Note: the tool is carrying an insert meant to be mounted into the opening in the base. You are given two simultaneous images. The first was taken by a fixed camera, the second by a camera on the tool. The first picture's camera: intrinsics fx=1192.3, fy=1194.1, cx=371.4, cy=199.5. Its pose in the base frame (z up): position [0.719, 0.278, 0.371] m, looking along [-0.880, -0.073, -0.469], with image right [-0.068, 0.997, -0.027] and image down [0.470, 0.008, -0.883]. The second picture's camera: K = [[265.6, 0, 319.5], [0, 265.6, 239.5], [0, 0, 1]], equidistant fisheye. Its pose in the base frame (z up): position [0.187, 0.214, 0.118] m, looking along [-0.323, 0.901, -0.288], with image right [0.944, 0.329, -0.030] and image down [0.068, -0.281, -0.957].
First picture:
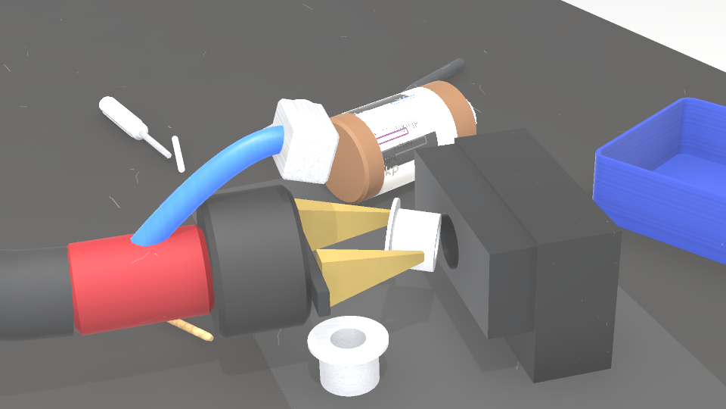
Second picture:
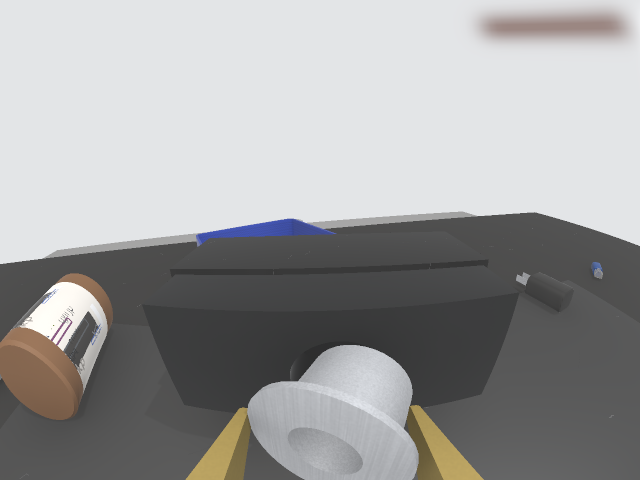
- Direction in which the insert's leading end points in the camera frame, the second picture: [0.43, -0.19, 0.88]
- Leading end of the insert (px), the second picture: (359, 387)
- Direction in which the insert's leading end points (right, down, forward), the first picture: [0.98, 0.13, -0.12]
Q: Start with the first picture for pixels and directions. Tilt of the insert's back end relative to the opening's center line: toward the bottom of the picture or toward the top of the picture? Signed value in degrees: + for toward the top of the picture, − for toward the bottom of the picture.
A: 17
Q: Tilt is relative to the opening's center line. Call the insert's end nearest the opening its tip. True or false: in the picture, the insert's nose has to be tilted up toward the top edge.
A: True
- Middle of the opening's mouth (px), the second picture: (338, 377)
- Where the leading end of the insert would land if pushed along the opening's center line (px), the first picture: (452, 240)
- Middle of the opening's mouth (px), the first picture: (449, 241)
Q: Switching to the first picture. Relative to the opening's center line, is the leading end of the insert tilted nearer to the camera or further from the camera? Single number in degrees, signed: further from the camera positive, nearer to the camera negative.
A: -19
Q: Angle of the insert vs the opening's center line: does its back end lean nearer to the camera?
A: No
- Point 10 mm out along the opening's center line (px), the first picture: (431, 244)
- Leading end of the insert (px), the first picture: (437, 242)
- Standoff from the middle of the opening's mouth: 9 mm
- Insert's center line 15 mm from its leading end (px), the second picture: (340, 424)
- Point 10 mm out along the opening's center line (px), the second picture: (339, 401)
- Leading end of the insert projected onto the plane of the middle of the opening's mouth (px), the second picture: (356, 368)
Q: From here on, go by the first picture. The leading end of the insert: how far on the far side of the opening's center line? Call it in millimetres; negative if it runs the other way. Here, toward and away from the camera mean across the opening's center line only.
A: -7
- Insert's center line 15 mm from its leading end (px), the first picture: (408, 239)
